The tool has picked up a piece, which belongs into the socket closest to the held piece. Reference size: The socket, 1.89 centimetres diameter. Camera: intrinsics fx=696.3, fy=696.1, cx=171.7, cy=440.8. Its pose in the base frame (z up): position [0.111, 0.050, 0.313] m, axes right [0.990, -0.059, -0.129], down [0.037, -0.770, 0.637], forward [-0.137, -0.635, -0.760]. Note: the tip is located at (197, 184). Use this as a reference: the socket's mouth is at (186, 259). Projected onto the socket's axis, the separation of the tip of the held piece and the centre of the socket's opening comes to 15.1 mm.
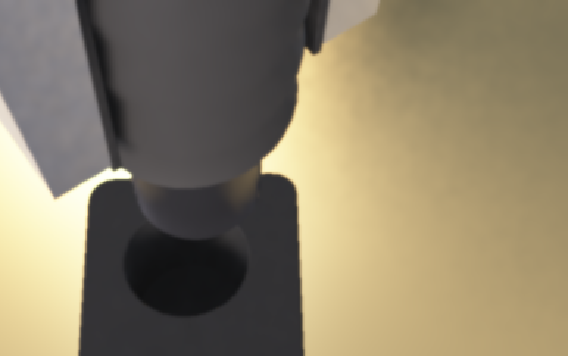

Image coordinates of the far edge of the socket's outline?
(181, 206)
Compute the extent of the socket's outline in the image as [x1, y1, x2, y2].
[124, 206, 248, 315]
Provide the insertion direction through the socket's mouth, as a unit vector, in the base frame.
[-0.04, -0.83, -0.55]
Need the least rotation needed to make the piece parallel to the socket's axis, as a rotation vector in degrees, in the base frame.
[-5, 0, 0]
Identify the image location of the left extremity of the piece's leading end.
(138, 191)
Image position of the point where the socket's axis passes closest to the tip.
(179, 197)
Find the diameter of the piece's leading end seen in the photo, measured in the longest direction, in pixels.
120 px
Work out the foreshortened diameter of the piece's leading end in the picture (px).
106 px
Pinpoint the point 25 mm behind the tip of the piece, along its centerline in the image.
(185, 37)
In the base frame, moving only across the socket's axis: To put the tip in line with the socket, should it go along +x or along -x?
-x
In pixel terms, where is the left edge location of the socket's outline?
(124, 265)
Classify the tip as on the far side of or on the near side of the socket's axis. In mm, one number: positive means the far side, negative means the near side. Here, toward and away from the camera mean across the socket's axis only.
+2
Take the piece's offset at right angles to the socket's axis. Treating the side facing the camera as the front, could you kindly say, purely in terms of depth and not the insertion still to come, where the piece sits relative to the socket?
Behind it
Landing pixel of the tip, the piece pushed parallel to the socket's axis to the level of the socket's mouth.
(202, 248)
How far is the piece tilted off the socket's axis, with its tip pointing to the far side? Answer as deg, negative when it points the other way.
+5
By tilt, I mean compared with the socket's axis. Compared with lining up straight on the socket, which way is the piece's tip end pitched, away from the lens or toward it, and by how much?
Away from the lens, 5°
